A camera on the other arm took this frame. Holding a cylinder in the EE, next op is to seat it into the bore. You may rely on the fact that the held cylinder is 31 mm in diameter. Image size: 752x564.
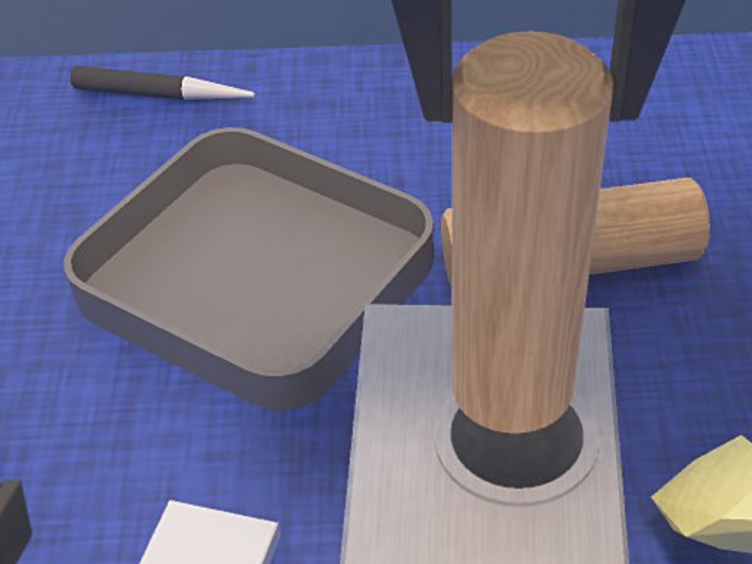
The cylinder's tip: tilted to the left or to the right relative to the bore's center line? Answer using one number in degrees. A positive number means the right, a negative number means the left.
-0.1
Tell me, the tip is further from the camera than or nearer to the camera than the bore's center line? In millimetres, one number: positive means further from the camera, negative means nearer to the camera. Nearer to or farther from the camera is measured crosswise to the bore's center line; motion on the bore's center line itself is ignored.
-0.4
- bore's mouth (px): [517, 433]
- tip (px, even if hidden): [512, 389]
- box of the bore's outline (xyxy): [450, 382, 583, 488]
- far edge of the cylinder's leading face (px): [515, 350]
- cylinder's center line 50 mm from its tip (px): [521, 247]
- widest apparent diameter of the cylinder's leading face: 105 px
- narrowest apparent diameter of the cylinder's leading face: 81 px
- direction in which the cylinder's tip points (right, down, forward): [0.00, 0.62, 0.78]
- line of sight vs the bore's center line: 37.2°
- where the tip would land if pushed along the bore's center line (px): [509, 434]
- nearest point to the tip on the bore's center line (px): [520, 388]
